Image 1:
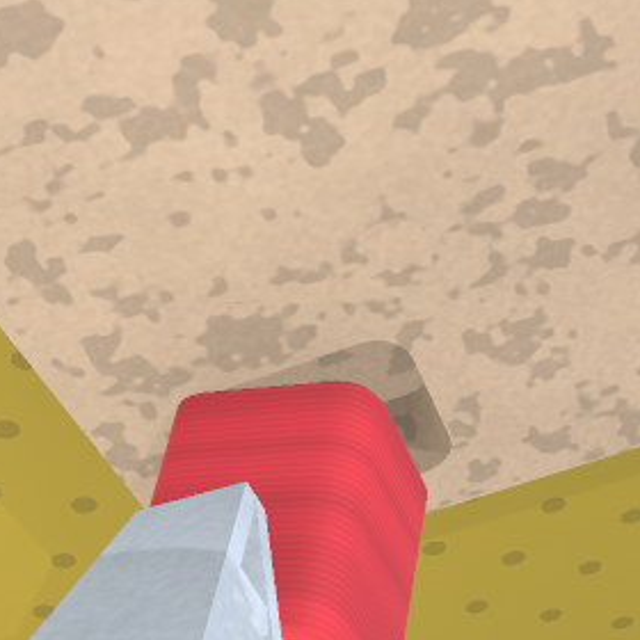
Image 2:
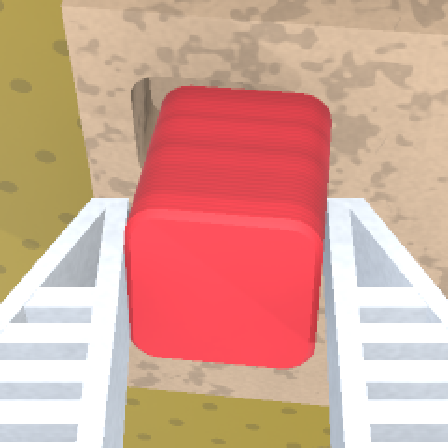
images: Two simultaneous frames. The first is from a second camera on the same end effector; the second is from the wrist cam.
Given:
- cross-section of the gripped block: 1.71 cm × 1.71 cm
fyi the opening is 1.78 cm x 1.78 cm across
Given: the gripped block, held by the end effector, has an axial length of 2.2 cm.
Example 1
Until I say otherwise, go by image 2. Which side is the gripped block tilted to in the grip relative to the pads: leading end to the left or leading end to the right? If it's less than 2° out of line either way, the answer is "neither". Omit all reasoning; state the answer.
Right
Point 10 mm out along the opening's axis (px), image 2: (205, 214)

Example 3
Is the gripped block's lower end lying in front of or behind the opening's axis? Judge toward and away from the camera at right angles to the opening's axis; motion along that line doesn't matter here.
In front
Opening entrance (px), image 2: (218, 137)
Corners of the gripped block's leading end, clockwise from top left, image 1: (176, 394), (367, 378), (428, 498), (252, 506)
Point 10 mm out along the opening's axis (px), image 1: (345, 529)
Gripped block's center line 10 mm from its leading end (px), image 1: (282, 554)
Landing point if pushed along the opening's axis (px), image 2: (248, 131)
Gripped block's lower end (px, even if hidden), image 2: (245, 157)
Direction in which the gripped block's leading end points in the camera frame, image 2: [0.10, -0.55, 0.83]
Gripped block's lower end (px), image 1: (305, 447)
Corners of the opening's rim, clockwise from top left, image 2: (127, 73), (305, 87), (299, 194), (140, 180)
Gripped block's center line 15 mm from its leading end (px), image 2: (229, 249)
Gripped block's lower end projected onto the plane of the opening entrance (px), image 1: (300, 414)
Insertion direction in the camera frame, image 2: [0.11, -0.78, 0.62]
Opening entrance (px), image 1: (329, 432)

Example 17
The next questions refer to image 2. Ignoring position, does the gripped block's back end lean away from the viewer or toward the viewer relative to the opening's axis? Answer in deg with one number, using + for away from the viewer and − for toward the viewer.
-18

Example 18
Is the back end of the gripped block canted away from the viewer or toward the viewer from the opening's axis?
Toward

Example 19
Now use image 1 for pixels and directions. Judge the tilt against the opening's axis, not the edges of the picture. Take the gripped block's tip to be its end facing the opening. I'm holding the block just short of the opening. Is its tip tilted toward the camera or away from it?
Toward the camera.
